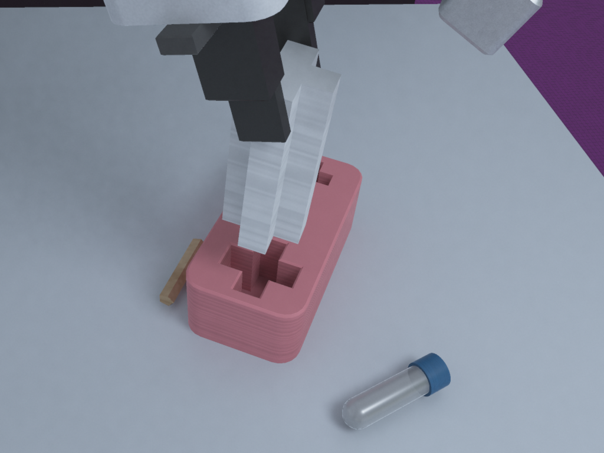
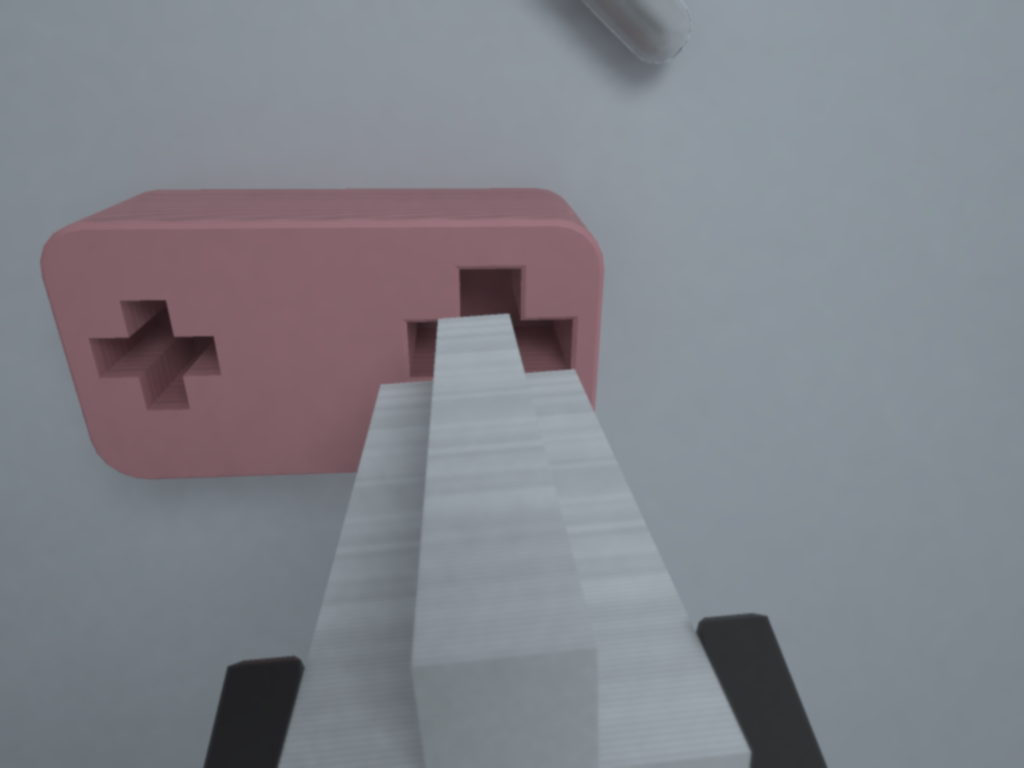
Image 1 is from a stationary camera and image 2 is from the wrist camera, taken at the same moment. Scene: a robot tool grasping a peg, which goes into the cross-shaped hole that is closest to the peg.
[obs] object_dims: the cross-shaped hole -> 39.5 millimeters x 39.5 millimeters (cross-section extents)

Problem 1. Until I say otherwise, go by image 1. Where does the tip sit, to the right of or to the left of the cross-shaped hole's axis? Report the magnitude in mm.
0 mm
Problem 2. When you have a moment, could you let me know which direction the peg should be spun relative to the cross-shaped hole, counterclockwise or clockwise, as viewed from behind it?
Clockwise
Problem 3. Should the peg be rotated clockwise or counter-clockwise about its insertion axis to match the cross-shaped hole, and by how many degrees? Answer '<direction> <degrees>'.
clockwise 3
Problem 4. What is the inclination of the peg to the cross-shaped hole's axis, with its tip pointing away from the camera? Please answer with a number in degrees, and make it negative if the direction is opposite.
+1
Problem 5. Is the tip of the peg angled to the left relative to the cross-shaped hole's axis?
yes
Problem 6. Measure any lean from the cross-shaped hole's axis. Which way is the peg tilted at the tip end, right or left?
Left
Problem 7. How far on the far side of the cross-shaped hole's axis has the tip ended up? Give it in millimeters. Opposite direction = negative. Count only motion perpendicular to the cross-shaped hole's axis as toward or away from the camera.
+3
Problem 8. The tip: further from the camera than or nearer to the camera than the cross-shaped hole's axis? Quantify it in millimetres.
3 mm further
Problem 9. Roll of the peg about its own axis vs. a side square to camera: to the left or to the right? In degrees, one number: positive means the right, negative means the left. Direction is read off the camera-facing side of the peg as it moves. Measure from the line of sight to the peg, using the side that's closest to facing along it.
-11
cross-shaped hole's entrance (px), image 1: (260, 264)
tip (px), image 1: (264, 222)
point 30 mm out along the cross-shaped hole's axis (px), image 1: (264, 224)
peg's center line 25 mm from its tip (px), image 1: (270, 185)
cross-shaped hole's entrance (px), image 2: (491, 350)
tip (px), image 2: (480, 408)
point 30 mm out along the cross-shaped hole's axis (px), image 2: (497, 407)
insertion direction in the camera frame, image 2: [-0.08, -0.43, 0.90]
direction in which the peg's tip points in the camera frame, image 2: [-0.08, -0.37, 0.92]
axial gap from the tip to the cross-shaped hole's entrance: 28 mm
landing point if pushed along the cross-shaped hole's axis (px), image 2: (477, 354)
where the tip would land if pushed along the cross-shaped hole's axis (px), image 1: (261, 259)
